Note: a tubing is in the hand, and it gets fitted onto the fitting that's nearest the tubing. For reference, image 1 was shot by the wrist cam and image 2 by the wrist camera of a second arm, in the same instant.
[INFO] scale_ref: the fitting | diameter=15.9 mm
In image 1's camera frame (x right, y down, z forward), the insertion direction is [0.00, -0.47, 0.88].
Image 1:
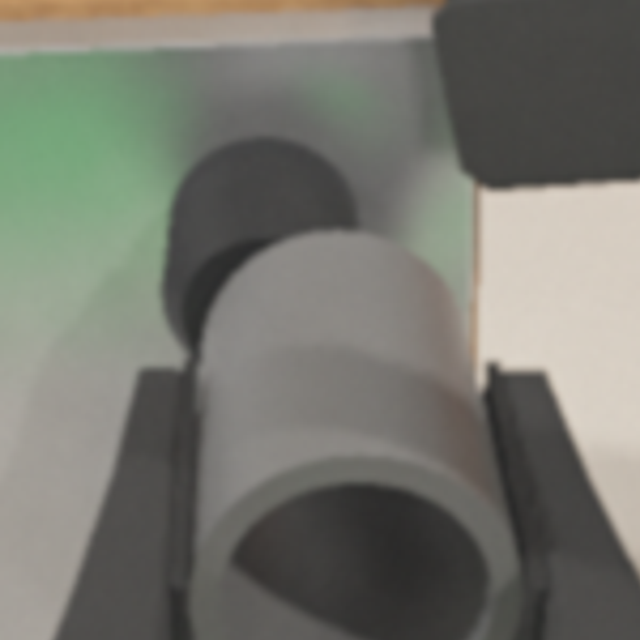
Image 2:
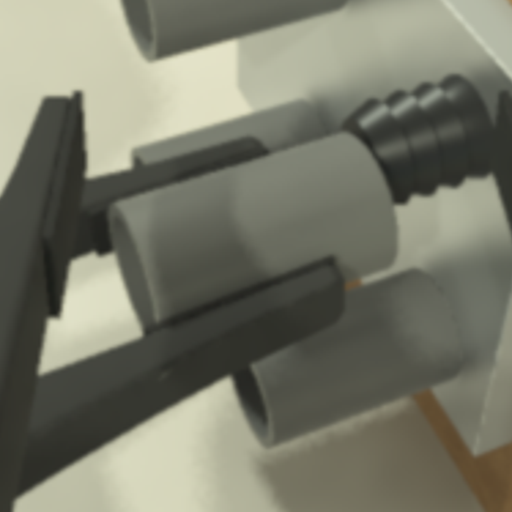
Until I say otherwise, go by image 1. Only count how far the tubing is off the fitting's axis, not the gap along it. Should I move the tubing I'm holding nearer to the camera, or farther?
I should move it nearer.
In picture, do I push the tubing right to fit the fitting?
No
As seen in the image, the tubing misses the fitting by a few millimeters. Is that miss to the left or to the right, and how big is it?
To the right, 5 mm
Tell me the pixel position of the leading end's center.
(335, 353)
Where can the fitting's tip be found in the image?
(264, 315)
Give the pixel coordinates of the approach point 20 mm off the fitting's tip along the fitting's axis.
(265, 441)
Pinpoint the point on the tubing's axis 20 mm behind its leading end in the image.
(346, 485)
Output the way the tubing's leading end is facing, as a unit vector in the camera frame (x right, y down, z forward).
[0.00, -0.47, 0.88]
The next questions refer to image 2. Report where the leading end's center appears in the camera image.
(365, 200)
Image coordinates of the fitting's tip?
(360, 160)
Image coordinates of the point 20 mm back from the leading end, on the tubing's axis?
(232, 244)
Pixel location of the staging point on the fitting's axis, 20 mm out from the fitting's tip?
(228, 201)
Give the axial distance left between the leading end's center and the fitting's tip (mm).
2
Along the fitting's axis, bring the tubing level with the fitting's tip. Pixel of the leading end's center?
(376, 197)
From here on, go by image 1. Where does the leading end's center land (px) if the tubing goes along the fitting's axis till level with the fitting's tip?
(334, 343)
